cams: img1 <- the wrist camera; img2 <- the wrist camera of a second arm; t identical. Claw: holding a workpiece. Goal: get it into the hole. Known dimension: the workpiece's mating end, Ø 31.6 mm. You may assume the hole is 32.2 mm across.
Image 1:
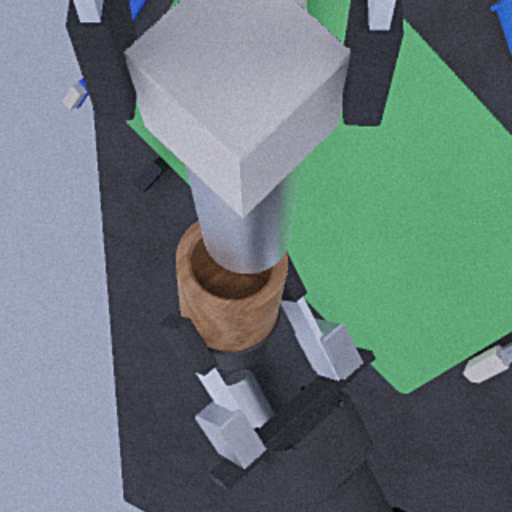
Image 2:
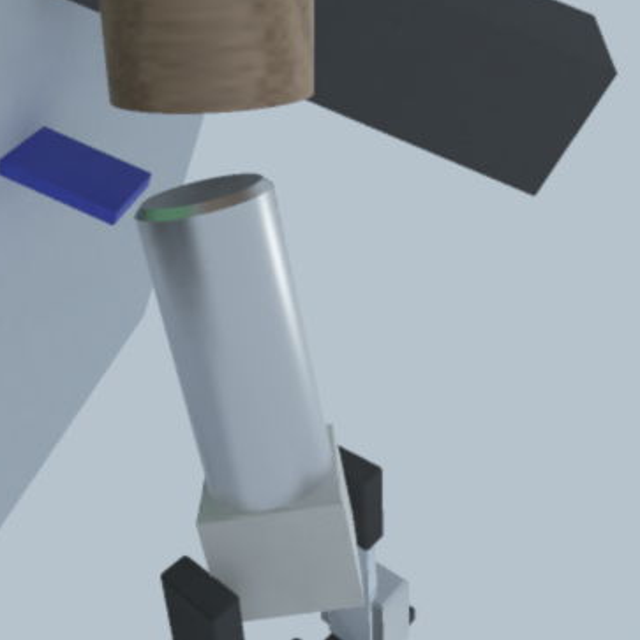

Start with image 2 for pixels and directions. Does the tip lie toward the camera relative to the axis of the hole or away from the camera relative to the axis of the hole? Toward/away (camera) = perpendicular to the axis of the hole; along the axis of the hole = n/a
Toward
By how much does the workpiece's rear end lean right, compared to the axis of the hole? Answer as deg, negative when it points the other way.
+10
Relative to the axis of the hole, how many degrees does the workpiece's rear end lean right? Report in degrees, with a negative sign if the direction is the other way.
+10
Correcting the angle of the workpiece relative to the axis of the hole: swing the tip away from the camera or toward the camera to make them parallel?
Toward
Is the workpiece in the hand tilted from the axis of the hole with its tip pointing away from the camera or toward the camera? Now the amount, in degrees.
Away, 6°
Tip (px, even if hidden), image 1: (247, 232)
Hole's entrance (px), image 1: (232, 260)
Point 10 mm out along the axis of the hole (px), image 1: (233, 246)
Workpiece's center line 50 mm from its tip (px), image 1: (243, 167)
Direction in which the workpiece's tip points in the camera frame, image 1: [-0.02, 0.14, 0.99]
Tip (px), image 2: (201, 190)
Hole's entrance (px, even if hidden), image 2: (211, 95)
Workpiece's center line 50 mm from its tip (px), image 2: (250, 391)
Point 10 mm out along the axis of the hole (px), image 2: (214, 141)
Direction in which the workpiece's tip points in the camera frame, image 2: [-0.22, -0.94, -0.26]
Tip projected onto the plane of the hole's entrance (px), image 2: (195, 98)
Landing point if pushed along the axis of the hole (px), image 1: (244, 261)
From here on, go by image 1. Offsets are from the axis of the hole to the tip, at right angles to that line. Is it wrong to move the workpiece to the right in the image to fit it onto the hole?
Yes
